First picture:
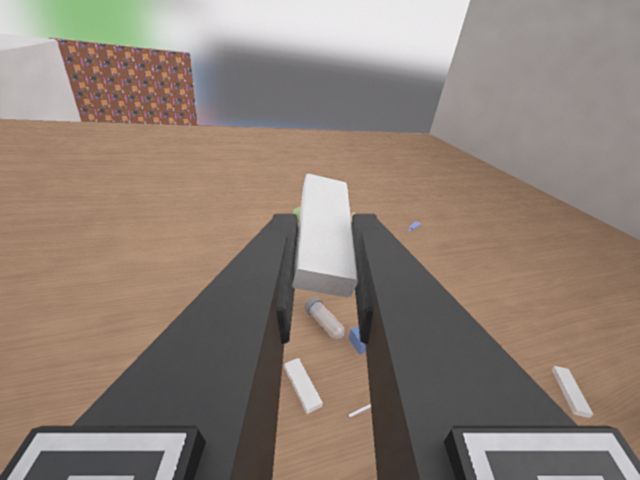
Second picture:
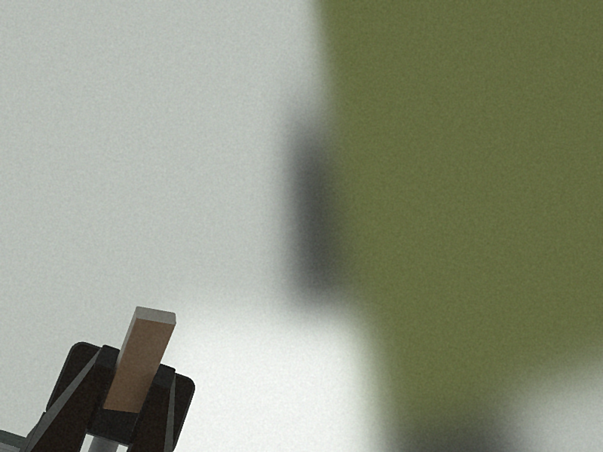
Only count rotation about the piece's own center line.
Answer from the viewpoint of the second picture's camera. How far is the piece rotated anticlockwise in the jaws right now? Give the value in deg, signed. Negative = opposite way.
15
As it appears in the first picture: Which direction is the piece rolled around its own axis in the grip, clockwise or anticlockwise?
Clockwise
